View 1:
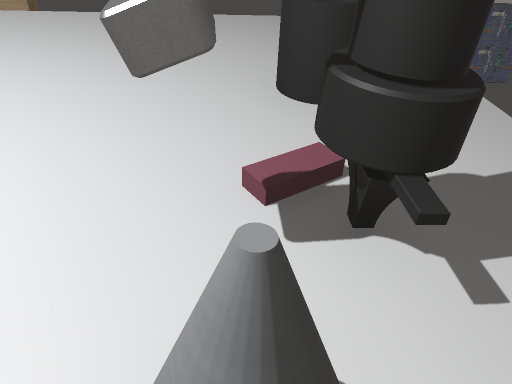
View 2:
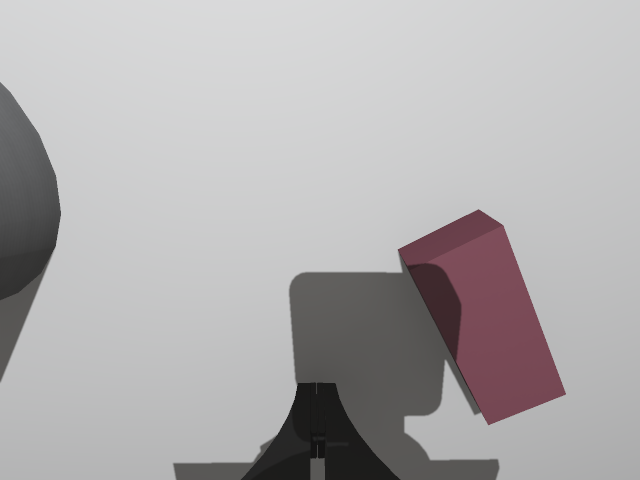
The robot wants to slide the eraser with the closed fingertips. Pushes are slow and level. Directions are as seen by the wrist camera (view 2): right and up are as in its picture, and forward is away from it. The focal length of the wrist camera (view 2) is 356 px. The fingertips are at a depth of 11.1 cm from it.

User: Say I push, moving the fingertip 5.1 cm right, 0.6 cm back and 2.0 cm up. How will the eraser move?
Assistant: It slides, and turns counterclockwise by about 30° (seen from above).

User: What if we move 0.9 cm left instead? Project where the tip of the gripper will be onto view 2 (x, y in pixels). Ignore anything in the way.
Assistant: [288, 394]
